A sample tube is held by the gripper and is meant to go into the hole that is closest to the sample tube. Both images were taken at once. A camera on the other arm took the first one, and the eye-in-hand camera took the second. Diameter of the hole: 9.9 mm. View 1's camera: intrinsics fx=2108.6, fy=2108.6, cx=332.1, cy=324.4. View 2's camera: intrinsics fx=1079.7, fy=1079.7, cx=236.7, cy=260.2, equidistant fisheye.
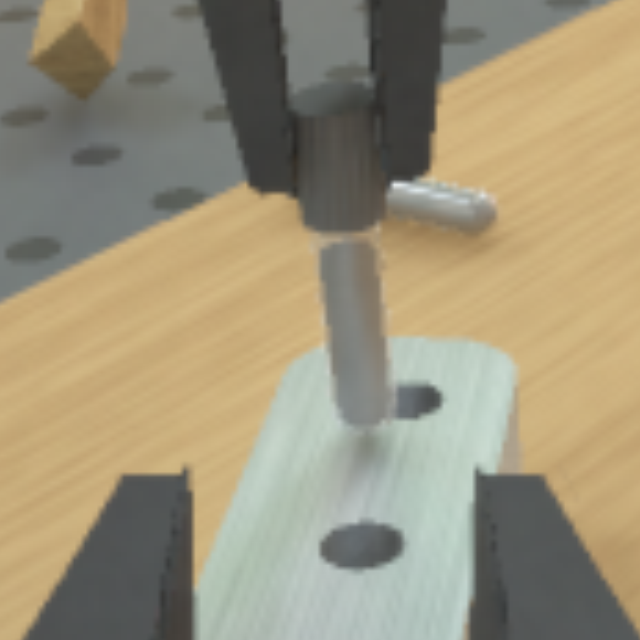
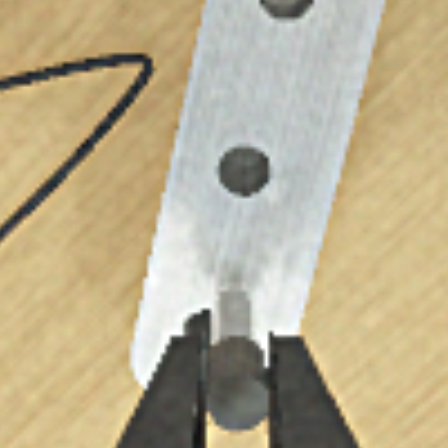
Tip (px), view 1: [366, 430]
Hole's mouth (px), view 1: [405, 400]
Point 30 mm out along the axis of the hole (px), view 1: [389, 186]
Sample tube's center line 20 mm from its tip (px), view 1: [351, 289]
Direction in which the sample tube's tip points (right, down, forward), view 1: [0.10, 0.87, 0.48]
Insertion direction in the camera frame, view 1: [0.08, 0.89, 0.45]
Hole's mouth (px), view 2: [206, 332]
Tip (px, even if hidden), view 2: [234, 297]
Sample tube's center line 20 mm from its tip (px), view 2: [235, 339]
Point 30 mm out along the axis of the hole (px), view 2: [201, 407]
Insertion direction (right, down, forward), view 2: [0.00, -0.36, 0.93]
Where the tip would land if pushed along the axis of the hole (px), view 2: [234, 296]
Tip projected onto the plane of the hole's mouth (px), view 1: [366, 435]
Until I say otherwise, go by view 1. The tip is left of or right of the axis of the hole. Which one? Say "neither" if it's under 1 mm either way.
Left
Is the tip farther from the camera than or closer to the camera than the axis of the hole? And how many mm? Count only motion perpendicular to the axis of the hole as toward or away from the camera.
8.0 mm closer
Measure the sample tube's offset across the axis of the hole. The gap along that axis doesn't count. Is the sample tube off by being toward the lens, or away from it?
Toward the lens, 8.0 mm.
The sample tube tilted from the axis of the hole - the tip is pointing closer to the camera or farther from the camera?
Farther
